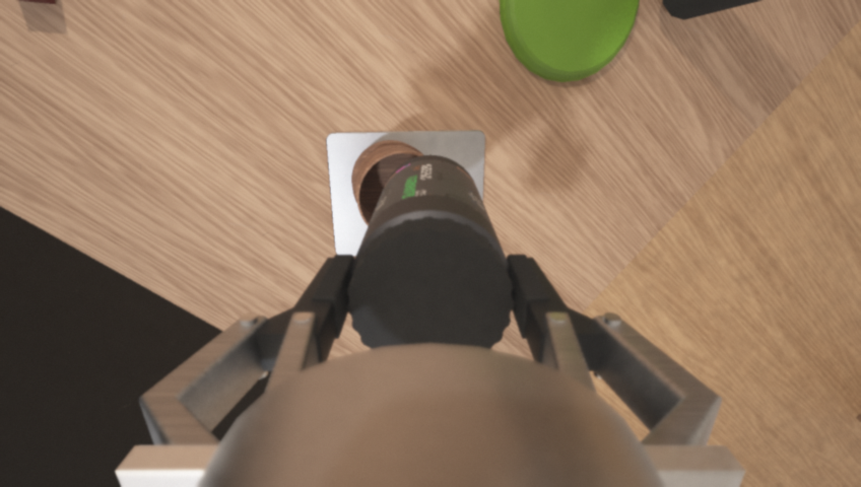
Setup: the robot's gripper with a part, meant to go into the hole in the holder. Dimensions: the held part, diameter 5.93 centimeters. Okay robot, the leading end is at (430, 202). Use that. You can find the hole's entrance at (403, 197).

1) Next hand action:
Swing the part's rear end 11.7° to the right and 4.1° toward the top of the picture, pivoting on its leading end. Move the part 11.4 mm to the left and 4.5 mm toward the bottom of the picture. Then guide it straight in.
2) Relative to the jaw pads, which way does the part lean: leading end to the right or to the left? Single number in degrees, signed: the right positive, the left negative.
0.0
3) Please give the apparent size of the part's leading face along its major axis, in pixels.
90 px
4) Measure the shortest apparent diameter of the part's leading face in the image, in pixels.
86 px
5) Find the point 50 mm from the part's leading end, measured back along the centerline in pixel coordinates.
(430, 231)
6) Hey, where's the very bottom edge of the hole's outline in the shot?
(404, 239)
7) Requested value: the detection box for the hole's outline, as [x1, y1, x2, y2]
[359, 153, 445, 239]
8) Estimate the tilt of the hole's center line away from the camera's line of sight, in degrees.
14.2°
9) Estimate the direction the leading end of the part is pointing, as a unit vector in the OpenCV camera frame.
[0.00, -0.38, 0.92]
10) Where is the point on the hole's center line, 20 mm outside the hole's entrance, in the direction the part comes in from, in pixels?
(407, 204)
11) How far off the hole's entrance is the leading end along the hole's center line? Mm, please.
Hard to tell when looking along the axis: about 22 to 52 mm. A look from the side would settle it.
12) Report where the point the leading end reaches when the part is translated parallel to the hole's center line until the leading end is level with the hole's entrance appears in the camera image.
(419, 191)
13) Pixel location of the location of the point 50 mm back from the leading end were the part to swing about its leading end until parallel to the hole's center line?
(450, 224)
